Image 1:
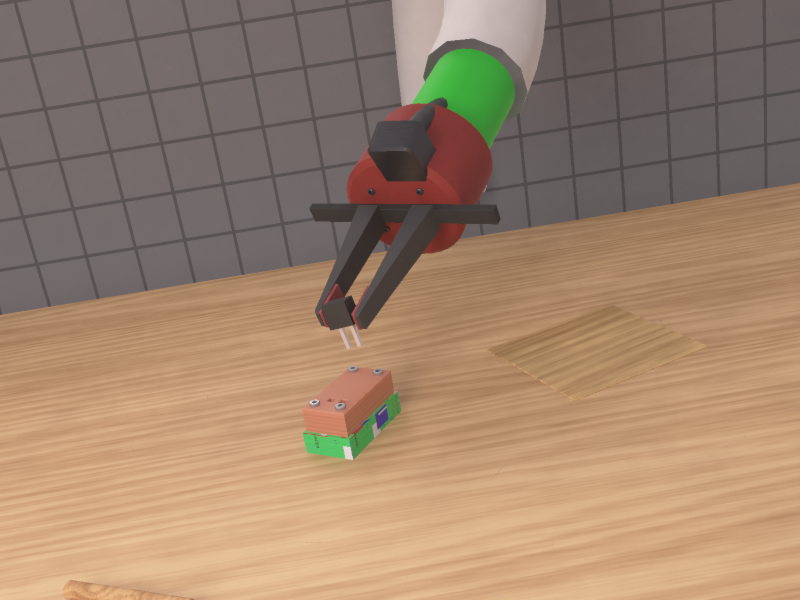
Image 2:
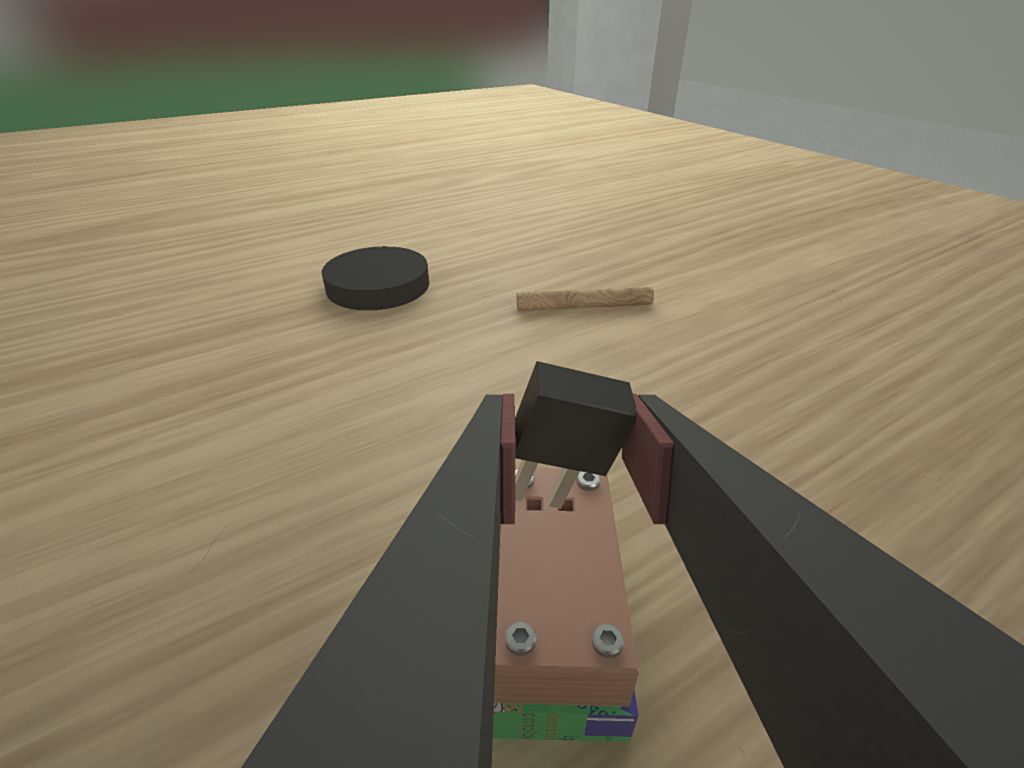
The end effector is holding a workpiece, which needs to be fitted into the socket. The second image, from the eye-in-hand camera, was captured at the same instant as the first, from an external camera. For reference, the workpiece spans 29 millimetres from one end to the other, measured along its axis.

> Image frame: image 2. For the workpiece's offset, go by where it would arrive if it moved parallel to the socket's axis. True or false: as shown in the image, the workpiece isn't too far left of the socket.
False
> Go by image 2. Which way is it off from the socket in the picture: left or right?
Left
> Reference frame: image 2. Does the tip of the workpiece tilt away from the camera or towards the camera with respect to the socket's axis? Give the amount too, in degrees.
0.0 degrees
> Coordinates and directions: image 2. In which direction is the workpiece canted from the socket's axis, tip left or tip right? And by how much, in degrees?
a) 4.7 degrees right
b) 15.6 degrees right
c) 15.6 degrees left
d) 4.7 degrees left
c
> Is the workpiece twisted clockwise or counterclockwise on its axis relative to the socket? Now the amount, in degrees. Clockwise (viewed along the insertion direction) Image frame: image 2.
1.4 degrees counterclockwise
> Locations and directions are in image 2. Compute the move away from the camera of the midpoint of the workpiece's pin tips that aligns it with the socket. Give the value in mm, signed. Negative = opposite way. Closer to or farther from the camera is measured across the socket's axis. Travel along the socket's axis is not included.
20.6
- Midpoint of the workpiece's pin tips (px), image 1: (355, 346)
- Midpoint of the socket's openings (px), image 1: (337, 400)
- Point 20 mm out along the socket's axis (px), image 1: (331, 369)
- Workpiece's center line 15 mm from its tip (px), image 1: (345, 323)
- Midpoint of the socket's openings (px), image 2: (550, 503)
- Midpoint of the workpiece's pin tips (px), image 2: (535, 499)
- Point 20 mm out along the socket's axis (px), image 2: (553, 445)
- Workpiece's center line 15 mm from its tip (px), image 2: (559, 446)
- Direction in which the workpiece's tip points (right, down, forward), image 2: [-0.27, 0.76, 0.59]
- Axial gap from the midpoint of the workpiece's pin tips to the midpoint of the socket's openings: 24.6 mm
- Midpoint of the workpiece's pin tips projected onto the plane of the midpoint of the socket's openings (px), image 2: (532, 574)
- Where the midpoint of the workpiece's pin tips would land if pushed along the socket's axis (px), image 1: (361, 384)
